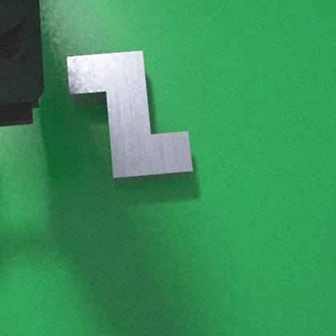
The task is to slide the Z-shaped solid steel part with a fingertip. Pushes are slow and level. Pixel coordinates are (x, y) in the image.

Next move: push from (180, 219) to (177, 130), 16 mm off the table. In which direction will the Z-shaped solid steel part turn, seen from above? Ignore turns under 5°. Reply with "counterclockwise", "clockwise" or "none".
counterclockwise
